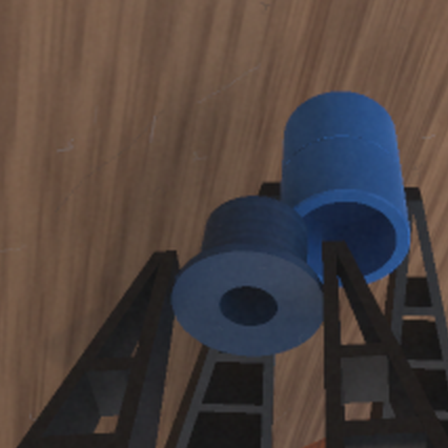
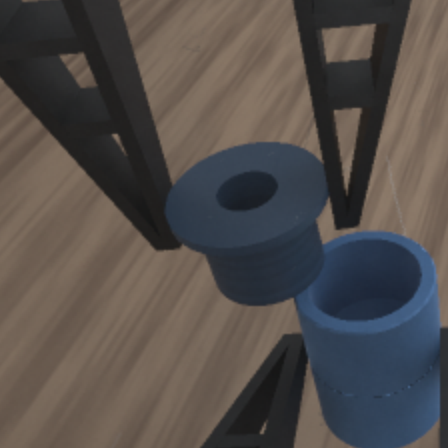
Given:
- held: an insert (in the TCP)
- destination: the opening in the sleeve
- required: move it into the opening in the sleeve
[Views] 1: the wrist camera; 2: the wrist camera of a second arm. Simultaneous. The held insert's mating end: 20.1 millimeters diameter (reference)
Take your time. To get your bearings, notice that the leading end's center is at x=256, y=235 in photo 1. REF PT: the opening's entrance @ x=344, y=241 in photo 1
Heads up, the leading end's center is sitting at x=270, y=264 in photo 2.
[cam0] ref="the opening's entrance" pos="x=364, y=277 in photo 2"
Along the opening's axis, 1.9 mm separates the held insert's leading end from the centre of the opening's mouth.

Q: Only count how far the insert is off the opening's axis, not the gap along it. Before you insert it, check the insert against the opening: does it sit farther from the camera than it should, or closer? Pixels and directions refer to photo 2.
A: Farther
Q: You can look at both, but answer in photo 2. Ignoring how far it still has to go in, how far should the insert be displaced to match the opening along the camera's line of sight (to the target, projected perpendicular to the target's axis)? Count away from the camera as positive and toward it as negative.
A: -7.1 mm
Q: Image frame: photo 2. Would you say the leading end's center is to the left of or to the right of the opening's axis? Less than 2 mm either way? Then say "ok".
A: Left
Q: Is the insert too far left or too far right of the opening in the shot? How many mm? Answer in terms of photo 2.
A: Left, 16.0 mm
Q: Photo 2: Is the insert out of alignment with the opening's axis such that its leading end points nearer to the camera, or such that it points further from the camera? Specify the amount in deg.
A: Further, 1 deg
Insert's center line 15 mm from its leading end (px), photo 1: x=249, y=294
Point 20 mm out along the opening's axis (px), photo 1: x=348, y=319
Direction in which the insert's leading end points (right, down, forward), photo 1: [0.03, -0.57, 0.82]
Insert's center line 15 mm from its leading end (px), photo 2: x=251, y=203
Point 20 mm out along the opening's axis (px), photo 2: x=350, y=192
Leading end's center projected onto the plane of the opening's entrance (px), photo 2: x=272, y=271
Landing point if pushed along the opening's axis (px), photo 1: x=257, y=228
